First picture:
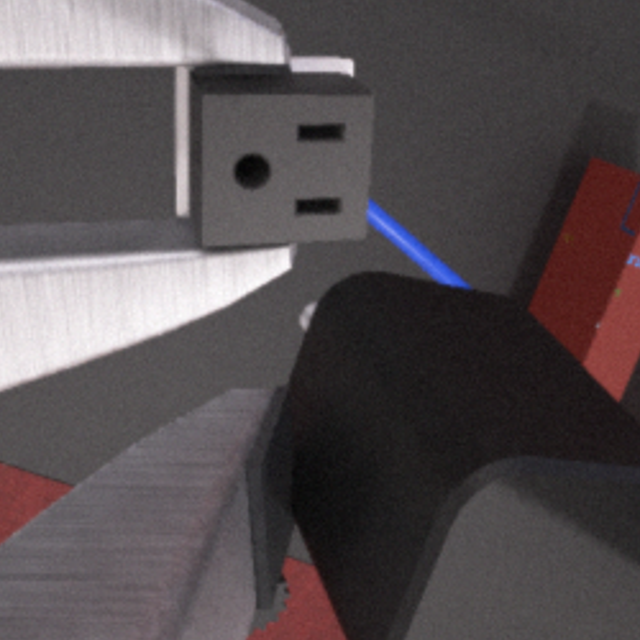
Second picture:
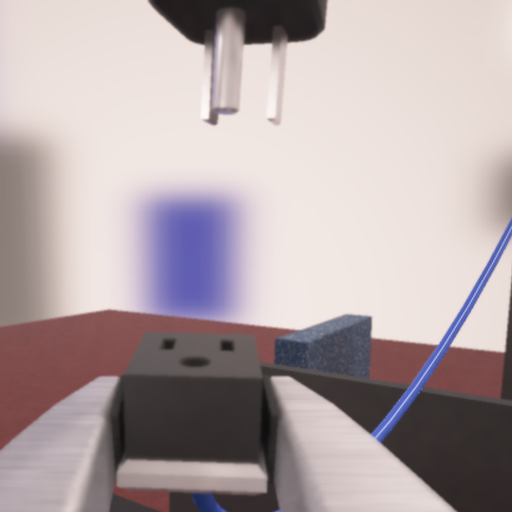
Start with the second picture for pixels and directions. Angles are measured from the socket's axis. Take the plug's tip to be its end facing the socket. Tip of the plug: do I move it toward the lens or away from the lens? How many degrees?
Away from the lens, 3°

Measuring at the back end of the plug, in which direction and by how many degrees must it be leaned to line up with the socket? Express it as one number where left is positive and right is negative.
+2°

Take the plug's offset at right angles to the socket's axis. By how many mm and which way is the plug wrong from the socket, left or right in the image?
6.5 mm right
